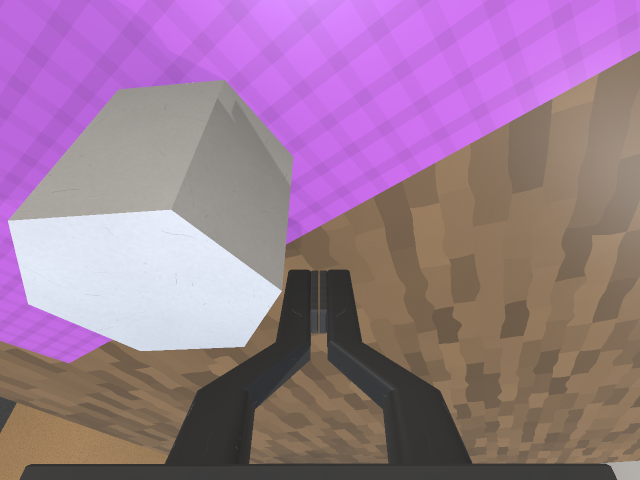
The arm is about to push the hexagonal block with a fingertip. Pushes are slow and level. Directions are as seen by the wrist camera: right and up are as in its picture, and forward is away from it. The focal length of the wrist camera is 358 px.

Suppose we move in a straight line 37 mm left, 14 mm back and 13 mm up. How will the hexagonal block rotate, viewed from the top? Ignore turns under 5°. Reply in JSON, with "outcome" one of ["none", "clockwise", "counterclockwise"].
{"outcome": "clockwise"}

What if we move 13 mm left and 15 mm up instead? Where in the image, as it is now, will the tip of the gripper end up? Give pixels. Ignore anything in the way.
(277, 233)
